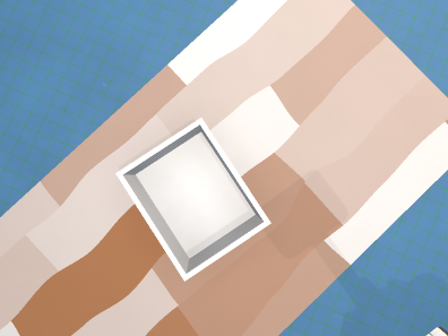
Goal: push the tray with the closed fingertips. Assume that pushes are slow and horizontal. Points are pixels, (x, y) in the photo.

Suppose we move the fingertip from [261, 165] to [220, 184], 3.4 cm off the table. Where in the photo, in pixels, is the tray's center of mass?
[194, 195]

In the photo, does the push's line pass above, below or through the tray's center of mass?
Through it

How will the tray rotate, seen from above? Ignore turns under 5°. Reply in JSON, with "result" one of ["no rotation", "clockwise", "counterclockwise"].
{"result": "no rotation"}
